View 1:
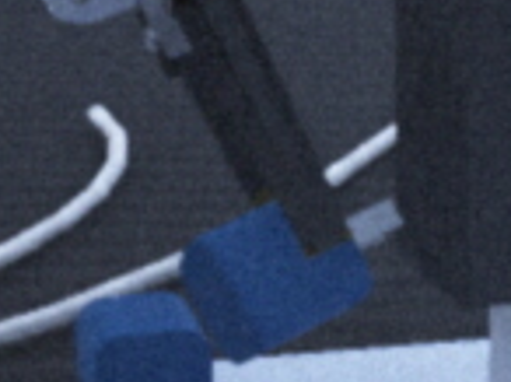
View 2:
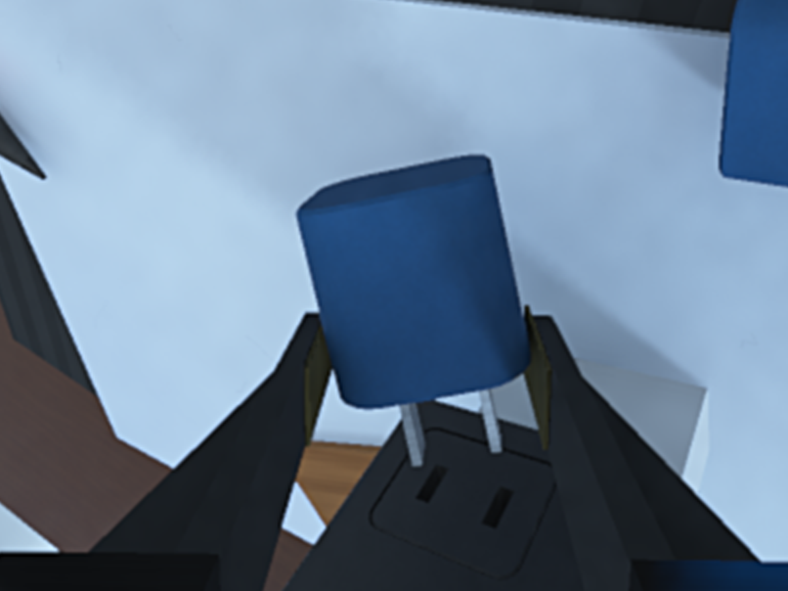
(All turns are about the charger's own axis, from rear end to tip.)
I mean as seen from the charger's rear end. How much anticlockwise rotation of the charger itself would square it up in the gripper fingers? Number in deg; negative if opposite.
3.2
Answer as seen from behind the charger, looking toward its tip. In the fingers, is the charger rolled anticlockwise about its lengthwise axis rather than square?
no
